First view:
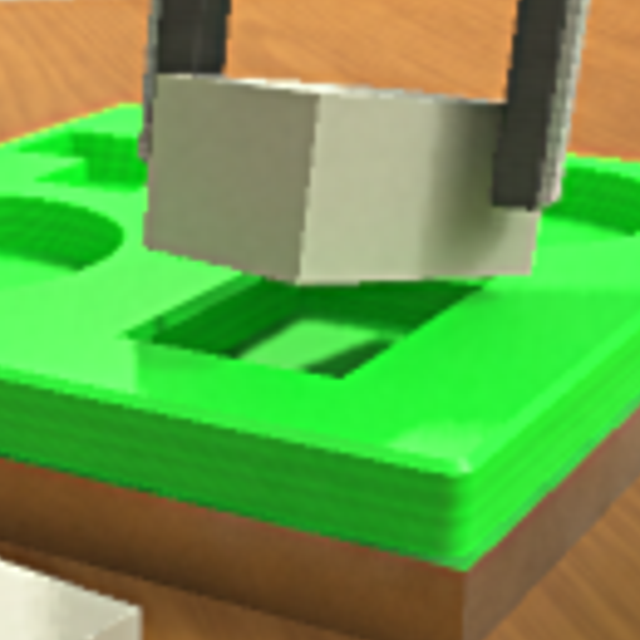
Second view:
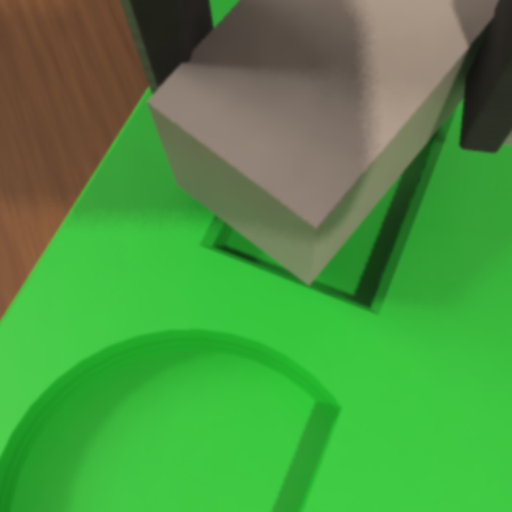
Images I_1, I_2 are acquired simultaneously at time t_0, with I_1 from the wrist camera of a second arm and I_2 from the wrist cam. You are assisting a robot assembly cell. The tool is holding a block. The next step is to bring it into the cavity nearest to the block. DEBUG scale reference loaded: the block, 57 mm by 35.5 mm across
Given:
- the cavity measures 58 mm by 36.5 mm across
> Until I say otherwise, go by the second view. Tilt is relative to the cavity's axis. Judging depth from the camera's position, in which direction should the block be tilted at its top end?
Away from the camera's position

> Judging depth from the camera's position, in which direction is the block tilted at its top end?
Toward the camera's position
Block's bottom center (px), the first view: x=340, y=262
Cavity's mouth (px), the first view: x=317, y=304

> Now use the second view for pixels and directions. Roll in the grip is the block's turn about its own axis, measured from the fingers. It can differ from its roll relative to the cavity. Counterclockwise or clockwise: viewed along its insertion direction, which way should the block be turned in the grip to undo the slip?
It should be turned counterclockwise in the grip.
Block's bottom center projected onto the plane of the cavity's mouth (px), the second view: x=321, y=161
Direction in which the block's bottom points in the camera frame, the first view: [-0.09, 0.95, 0.29]

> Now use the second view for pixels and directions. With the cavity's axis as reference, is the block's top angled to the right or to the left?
Left
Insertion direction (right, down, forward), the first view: [0.02, 0.90, 0.43]
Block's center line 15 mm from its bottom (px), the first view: x=351, y=170
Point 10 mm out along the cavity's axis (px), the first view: x=318, y=246
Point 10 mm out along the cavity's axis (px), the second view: x=346, y=136
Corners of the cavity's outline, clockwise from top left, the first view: x=133, y=334, x=302, y=248, x=485, y=276, x=335, y=373
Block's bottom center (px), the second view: x=326, y=135
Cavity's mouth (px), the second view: x=338, y=168
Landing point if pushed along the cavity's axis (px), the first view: x=338, y=308

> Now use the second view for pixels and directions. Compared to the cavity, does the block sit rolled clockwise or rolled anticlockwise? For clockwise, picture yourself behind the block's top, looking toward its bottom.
Clockwise

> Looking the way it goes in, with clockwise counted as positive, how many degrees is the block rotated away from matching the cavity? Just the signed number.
+16.6
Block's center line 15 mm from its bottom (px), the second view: x=332, y=89
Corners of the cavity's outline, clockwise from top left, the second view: x=308, y=53, x=449, y=104, x=372, y=303, x=211, y=241

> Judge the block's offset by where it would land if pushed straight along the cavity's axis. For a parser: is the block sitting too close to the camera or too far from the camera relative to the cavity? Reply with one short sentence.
It is too far from the camera.

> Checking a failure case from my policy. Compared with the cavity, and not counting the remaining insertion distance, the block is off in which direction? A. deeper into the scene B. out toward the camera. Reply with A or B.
A

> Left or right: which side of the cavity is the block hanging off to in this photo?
left

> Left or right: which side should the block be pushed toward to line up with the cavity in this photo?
right

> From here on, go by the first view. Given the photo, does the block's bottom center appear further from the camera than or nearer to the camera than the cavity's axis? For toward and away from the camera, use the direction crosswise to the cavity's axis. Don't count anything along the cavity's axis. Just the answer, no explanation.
Nearer

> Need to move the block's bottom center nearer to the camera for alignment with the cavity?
No
